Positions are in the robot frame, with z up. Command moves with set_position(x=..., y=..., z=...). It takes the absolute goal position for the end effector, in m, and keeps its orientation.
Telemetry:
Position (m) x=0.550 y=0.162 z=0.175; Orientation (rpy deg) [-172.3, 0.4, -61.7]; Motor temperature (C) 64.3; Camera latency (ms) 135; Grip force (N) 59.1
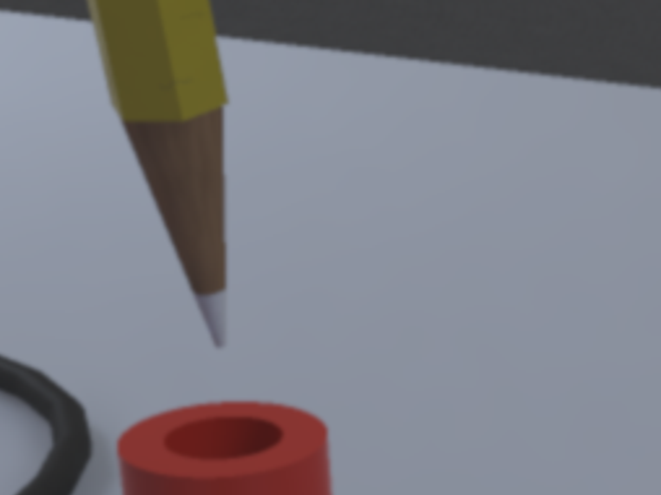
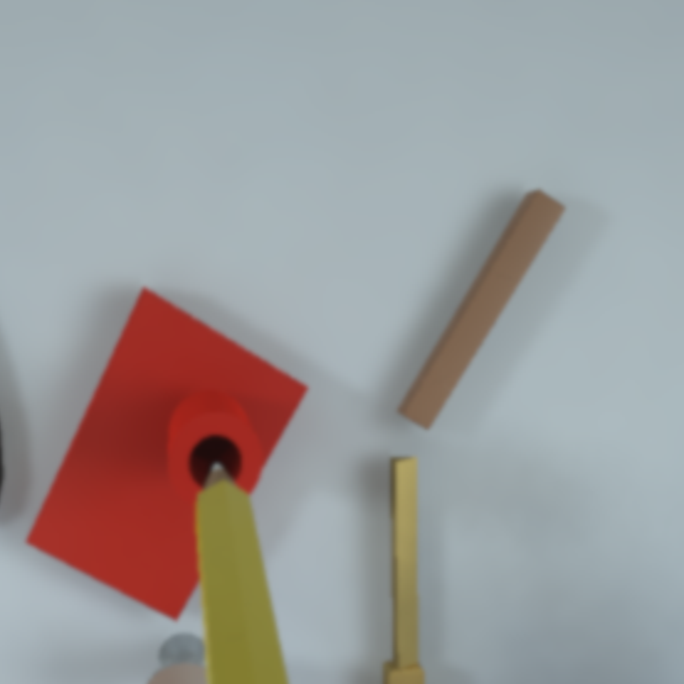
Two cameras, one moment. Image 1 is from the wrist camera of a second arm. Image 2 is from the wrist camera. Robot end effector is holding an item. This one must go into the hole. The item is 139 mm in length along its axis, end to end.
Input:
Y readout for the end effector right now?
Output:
0.162 m

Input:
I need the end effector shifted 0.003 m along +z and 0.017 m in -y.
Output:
set_position(x=0.550, y=0.145, z=0.178)
